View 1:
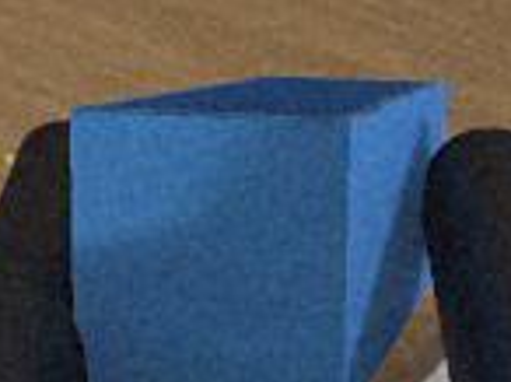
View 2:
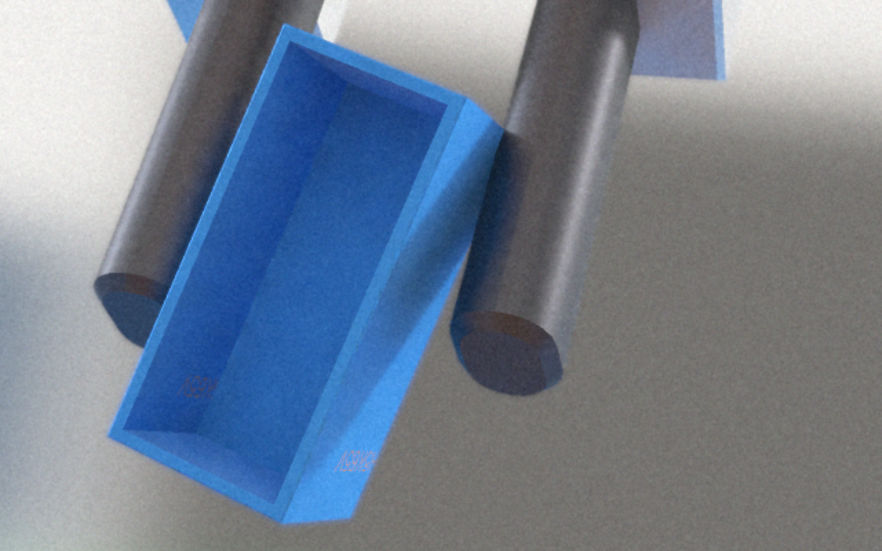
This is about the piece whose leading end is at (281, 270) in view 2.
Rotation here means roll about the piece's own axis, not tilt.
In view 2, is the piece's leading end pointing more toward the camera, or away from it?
Toward

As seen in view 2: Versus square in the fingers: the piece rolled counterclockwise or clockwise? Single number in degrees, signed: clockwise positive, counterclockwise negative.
17

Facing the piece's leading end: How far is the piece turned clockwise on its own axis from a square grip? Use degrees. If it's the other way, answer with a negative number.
17
